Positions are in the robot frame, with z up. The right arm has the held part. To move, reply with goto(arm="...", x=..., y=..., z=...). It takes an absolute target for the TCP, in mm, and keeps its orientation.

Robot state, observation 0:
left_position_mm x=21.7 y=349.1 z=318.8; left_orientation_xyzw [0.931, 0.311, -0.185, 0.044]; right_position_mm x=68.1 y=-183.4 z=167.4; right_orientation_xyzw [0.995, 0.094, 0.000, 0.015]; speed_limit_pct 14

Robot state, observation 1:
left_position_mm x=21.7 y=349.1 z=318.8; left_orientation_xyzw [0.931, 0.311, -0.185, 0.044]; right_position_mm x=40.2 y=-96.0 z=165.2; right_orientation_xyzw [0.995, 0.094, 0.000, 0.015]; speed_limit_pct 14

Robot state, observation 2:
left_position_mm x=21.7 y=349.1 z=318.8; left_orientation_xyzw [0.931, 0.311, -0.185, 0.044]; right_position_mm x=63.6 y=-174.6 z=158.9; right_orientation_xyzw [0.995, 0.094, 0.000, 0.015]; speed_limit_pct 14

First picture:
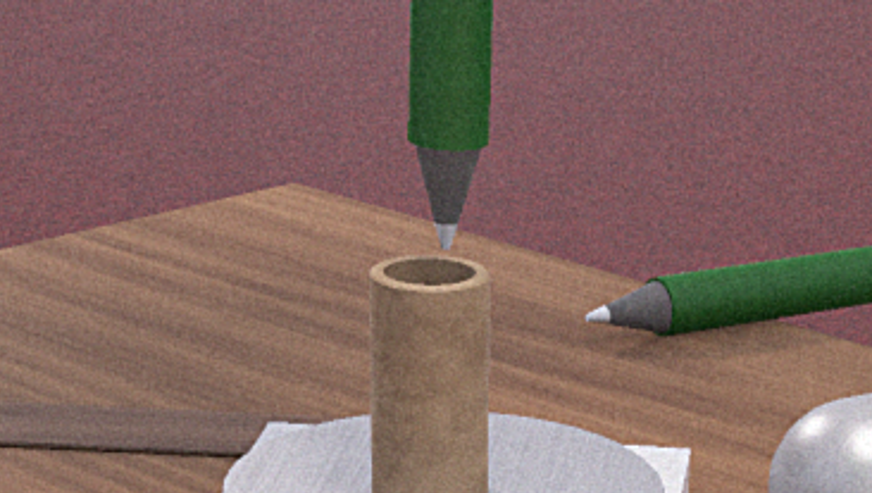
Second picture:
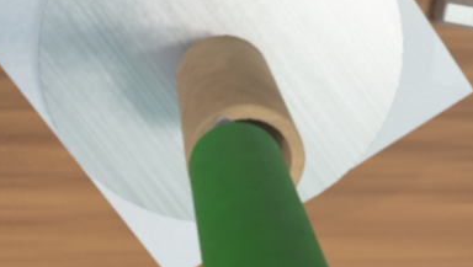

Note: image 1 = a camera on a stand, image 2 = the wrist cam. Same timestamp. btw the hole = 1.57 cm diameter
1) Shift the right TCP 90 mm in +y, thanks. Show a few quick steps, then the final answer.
Now at x=63.6 y=-174.6 z=158.9
Move by x=0.0 y=90.0 z=0.0
x: 63.6 + 0.0 = 63.6
y: -174.6 + 90.0 = -84.6
z: 158.9 + 0.0 = 158.9
Answer: goto(arm="right", x=63.6, y=-84.6, z=158.9)
